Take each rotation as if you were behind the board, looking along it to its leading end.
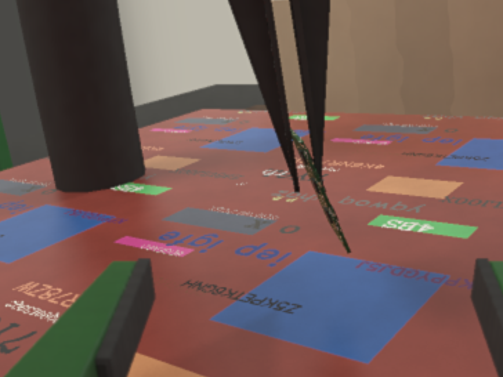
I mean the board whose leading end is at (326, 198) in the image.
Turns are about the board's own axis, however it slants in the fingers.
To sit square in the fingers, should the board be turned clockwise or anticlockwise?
anticlockwise
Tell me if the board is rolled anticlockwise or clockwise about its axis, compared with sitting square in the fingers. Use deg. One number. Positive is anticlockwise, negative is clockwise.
-15
